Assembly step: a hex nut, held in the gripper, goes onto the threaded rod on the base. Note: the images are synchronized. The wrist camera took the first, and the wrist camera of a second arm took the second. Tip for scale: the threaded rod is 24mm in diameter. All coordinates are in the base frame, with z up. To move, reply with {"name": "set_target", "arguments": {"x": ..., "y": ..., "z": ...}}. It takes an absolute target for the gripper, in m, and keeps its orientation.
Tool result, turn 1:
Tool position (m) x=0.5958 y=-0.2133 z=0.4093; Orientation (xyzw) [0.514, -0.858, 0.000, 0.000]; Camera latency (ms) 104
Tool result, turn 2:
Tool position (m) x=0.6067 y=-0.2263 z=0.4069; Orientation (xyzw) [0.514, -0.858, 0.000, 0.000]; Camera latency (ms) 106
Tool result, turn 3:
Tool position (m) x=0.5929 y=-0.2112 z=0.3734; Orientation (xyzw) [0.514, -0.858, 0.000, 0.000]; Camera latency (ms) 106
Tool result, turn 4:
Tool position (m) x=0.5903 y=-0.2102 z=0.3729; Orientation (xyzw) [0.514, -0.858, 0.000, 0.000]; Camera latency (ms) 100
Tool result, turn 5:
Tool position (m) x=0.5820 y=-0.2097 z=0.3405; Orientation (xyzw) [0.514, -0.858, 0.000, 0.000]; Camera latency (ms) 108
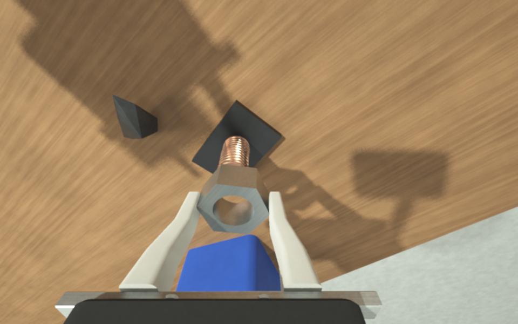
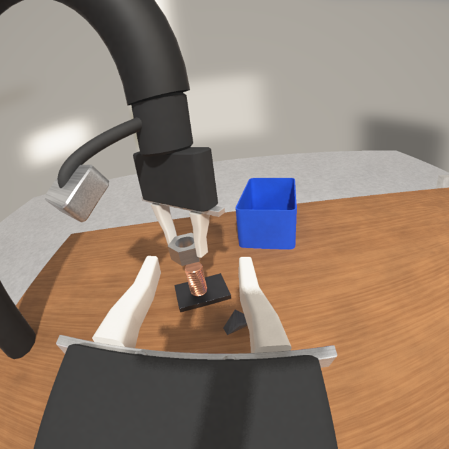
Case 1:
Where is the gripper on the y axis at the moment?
-0.2097 m
